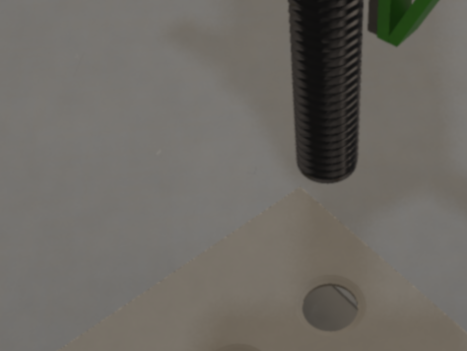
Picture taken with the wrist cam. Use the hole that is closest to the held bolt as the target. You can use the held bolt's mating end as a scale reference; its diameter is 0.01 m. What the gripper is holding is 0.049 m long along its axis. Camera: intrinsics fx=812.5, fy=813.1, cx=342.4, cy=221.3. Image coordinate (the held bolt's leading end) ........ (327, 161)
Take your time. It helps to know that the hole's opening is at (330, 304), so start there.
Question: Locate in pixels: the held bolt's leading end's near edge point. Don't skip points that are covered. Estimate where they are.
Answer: (327, 184)
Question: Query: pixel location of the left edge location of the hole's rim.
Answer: (302, 304)
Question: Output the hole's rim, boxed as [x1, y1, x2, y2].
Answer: [302, 281, 358, 329]
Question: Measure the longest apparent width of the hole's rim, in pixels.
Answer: 56 px
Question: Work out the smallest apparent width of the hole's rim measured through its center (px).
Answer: 48 px
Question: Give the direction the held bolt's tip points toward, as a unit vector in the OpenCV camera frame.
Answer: [-0.01, 0.61, 0.80]
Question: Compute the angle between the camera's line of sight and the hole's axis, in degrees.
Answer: 32°
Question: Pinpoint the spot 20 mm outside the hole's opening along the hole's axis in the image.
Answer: (329, 246)
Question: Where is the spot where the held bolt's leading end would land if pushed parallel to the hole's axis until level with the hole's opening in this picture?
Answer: (328, 305)
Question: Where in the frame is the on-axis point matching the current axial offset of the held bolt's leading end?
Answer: (329, 160)
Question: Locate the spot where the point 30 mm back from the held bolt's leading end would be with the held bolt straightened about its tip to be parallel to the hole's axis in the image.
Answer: (326, 6)
